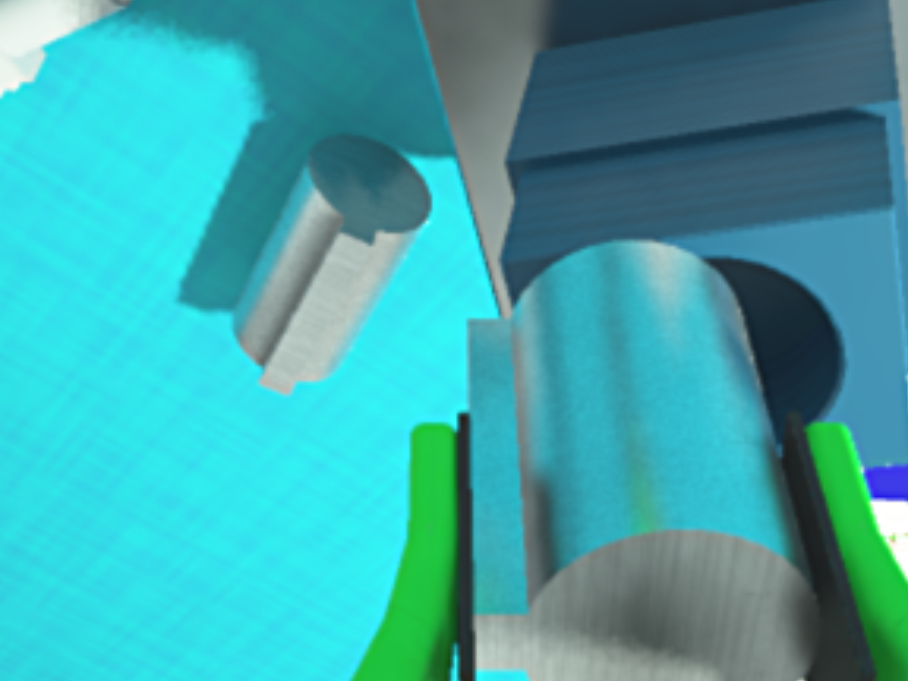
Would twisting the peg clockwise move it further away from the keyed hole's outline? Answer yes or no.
Yes

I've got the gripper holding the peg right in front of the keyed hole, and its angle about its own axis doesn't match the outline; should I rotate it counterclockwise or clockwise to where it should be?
Rotate it 15° counterclockwise.

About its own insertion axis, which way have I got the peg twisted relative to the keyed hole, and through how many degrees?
Clockwise, through 15 degrees.

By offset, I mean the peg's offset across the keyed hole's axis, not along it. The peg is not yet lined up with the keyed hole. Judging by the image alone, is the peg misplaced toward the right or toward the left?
Toward the left

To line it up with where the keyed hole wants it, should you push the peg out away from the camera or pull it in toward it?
Push out

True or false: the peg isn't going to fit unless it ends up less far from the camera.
False

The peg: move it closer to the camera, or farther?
Farther

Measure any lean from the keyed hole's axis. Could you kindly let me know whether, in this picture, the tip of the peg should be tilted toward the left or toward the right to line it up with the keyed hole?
The tip should be tilted toward the right.

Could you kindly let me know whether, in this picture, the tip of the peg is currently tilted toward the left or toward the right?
The tip is tilted toward the left.

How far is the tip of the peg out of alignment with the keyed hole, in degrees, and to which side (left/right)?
10 degrees, left
